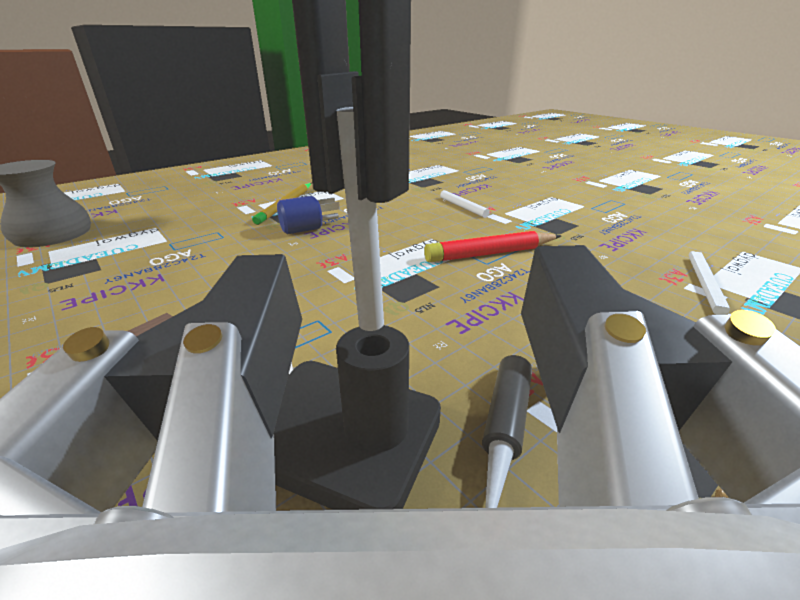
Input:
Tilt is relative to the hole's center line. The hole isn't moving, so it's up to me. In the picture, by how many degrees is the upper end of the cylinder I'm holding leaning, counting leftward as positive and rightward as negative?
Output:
2°
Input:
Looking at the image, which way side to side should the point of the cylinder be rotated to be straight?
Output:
Left
